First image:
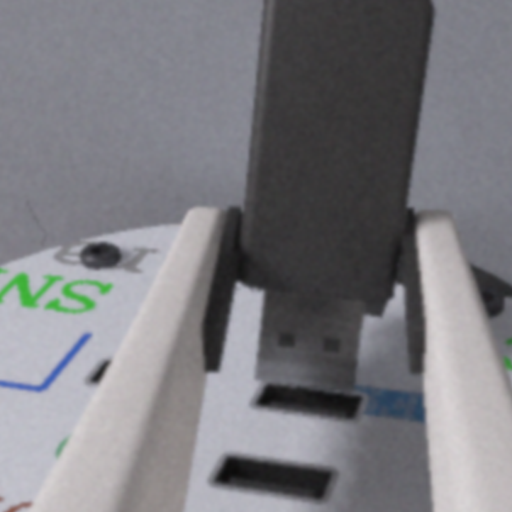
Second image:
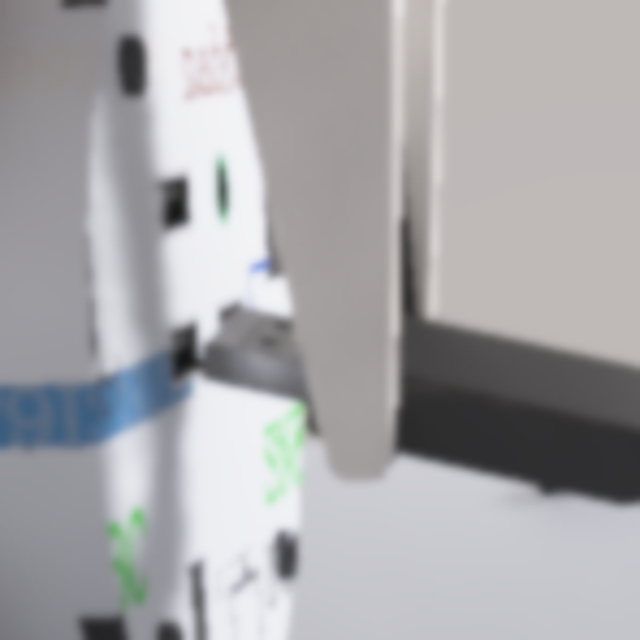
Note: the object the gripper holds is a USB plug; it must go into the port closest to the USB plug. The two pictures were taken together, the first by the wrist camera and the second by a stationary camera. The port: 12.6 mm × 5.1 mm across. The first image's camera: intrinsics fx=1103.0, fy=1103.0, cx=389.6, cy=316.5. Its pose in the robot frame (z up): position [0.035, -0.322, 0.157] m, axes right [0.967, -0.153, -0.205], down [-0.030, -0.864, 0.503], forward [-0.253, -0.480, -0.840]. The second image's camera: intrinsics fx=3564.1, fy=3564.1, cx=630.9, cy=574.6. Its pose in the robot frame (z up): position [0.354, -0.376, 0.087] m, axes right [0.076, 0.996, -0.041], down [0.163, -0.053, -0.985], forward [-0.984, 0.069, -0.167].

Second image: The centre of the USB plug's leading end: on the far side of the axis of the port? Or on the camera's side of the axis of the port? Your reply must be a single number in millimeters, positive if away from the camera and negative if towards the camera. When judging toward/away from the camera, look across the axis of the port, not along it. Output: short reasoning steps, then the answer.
The second image: tip at x=219, y=342, port at x=185, y=350
The first image: tip at x=304, y=380, port at x=309, y=401
Let g be the gap along the axis, d the offset away from the second image's camera, and s the offset downward in the second image
s ≈ -0.8 mm
In the second image it looks 3.5 mm out along the axis: 0.97 g + 0.23 d = 3.5
In the first image it looks -0.5 mm across the axis (right is positive): -0.93 d + 0.37 s = -0.5
Solving: g = 3.6 mm, d = 0.2 mm
Answer: 0.2
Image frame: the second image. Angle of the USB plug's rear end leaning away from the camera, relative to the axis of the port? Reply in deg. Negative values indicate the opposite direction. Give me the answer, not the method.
-3
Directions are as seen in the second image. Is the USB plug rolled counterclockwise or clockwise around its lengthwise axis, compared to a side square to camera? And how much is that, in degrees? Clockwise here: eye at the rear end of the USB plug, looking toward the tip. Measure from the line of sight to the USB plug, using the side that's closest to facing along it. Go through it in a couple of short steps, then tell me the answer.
Across its tip, its midline runs from x=217, y=362 to x=222, y=321
Square to the camera, that would run from x=215, y=363 to x=224, y=320
So it's rolled about 23° counterclockwise
Answer: Counterclockwise, 23°
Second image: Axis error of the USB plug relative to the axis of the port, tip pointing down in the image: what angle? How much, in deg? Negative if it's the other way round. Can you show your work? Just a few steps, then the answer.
Tip at x=219, y=342
30 mm back along its center line: x=504, y=406
If it were straight, that would be at x=513, y=332
The difference has a component of 73.5 px down in the image
At about 9.98 px/mm, that's 73.5 / 9.98 = 7.4 mm
Its rear end leans asin(7.4 / 30) = 14° that way, so its tip points up in the image
Answer: -14
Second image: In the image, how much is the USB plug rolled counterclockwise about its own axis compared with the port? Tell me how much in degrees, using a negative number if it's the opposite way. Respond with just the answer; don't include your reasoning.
13
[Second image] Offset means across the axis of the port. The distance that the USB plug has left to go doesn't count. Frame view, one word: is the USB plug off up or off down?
up
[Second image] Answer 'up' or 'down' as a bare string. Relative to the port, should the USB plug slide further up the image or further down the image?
down
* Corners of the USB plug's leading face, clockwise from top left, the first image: x=256, y=368, x=353, y=378, x=354, y=392, x=253, y=381
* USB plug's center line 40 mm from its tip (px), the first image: x=345, y=42
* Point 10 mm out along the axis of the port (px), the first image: x=307, y=332
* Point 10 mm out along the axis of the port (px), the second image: x=282, y=347
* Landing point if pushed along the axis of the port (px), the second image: x=185, y=343
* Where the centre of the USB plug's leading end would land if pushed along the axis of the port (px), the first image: x=305, y=404
